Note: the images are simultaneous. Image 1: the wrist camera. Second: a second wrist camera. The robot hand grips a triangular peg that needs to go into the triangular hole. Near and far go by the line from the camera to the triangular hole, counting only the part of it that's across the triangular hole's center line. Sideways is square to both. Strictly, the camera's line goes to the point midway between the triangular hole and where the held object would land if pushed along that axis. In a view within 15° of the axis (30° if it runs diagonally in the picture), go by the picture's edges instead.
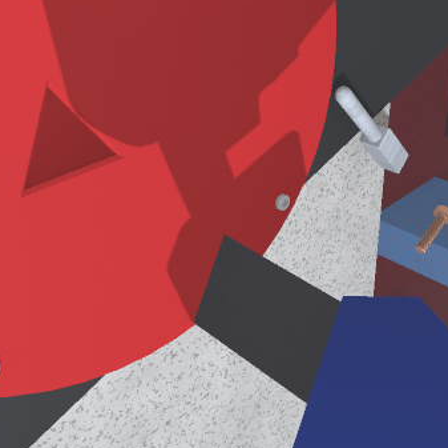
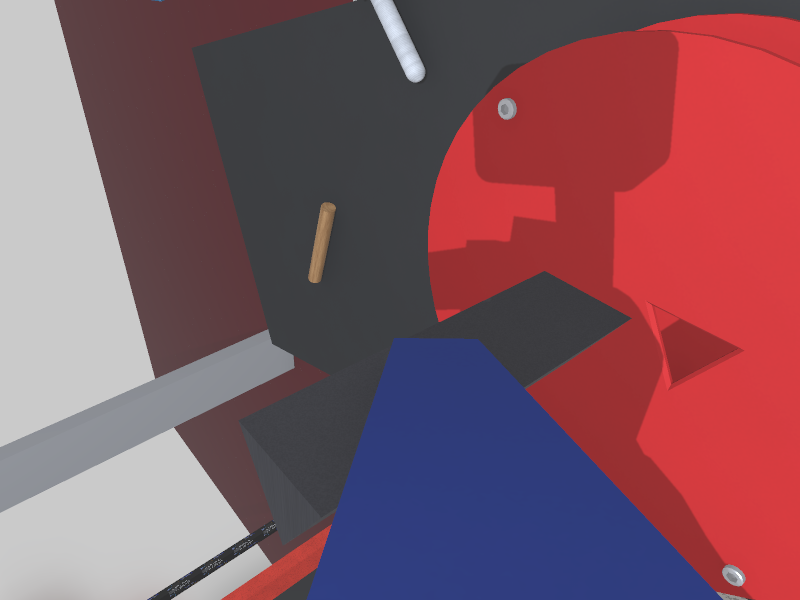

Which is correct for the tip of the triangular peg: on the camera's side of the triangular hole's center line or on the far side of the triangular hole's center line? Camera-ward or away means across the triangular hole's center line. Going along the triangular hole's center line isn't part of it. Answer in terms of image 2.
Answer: camera's side
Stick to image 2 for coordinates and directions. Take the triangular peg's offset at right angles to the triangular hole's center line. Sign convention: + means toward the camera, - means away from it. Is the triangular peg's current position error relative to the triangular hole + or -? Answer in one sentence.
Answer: The error is +.
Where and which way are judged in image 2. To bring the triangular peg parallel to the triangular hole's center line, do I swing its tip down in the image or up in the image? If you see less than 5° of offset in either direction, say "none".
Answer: none
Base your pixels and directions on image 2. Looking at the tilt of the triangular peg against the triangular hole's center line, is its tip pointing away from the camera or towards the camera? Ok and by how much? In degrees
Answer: away, 2.1°
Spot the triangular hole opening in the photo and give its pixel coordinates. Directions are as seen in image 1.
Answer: (67,146)
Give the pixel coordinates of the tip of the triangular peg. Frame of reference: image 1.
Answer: (228,278)
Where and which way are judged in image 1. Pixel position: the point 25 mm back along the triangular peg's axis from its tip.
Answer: (308,329)
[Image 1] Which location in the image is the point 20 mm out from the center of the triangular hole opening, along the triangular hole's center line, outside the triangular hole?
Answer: (118,172)
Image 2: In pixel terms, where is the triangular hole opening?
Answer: (683,347)
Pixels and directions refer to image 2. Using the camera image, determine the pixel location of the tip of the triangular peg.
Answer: (579,317)
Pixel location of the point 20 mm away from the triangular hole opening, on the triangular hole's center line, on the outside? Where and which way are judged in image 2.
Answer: (642,380)
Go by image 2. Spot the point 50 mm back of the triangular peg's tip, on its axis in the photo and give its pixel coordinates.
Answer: (403,421)
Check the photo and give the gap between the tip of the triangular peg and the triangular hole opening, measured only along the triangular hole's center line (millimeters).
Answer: 41 mm
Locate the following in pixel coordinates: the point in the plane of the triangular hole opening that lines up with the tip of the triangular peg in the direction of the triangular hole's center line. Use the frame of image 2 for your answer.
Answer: (677,256)
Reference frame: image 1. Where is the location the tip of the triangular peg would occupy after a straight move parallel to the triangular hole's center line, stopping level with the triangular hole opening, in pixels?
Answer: (123,217)
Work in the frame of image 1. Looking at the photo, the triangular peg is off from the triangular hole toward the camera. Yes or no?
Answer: No
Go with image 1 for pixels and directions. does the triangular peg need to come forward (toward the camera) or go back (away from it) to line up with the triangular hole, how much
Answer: forward, 24 mm
